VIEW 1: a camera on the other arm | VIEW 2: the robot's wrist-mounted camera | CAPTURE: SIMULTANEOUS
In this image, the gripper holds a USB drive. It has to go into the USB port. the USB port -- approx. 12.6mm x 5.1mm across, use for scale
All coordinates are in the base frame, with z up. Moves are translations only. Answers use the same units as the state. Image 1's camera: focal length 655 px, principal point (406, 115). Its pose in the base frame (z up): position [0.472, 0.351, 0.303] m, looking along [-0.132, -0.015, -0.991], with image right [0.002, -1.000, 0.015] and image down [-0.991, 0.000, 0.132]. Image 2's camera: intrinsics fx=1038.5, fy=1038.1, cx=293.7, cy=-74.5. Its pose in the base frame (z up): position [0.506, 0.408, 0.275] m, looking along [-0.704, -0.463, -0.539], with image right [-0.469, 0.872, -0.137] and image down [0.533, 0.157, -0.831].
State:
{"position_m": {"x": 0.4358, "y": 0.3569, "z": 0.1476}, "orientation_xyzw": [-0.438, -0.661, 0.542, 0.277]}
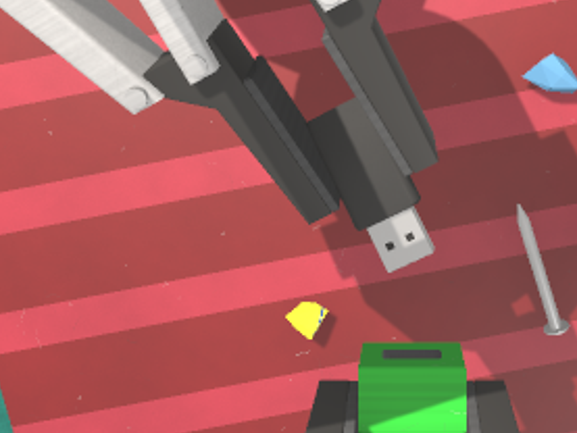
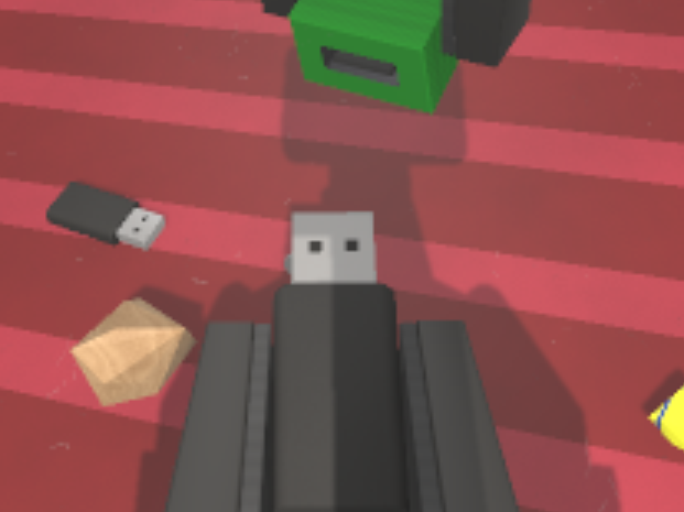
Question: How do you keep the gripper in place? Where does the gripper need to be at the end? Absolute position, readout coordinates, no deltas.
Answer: {"x": 0.4358, "y": 0.3569, "z": 0.1476}
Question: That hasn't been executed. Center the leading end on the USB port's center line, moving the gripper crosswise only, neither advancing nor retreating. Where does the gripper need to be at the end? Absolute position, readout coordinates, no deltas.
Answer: {"x": 0.4378, "y": 0.3574, "z": 0.1655}
